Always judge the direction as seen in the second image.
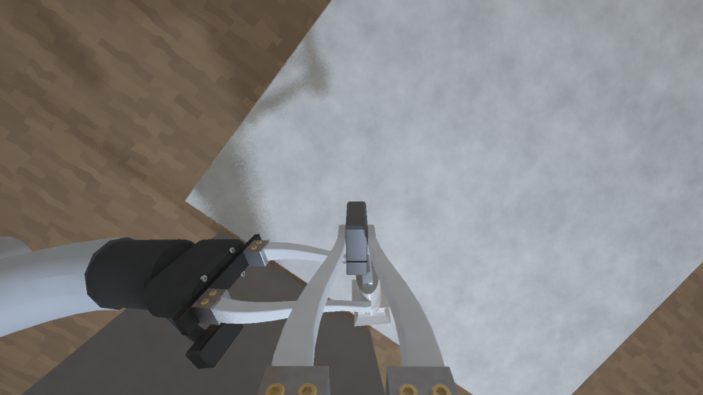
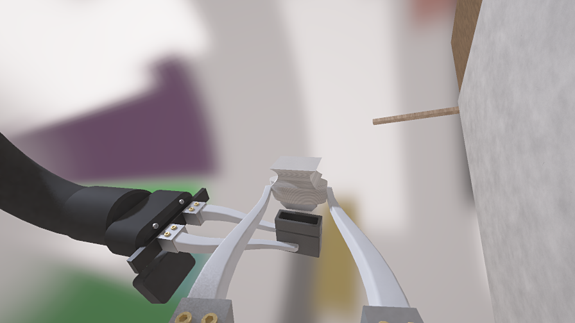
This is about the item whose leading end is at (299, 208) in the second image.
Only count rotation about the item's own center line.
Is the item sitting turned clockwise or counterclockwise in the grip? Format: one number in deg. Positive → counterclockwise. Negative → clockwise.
-15
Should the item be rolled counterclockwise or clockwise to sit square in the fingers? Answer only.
Counterclockwise
